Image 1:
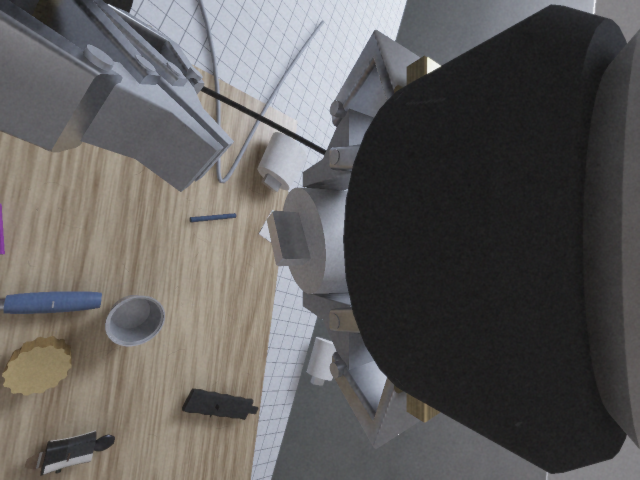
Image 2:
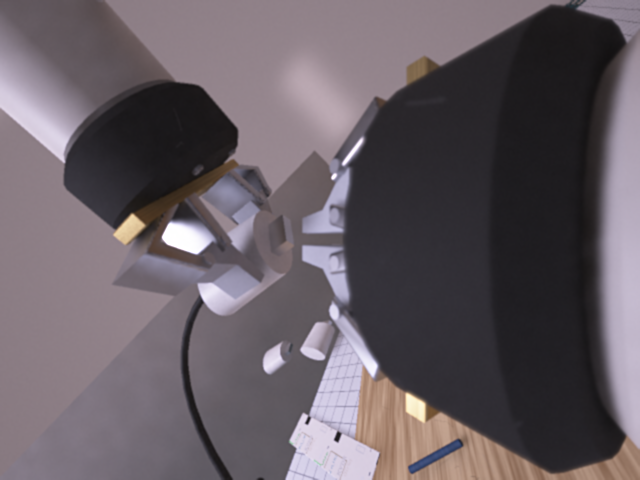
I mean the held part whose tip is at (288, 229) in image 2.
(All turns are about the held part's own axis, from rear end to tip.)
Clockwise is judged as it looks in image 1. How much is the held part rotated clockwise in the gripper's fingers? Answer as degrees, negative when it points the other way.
-28

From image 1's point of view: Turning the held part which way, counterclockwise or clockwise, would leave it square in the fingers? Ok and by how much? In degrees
Clockwise, 28 deg

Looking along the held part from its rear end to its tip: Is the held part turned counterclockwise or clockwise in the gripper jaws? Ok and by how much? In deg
Clockwise, 28 deg
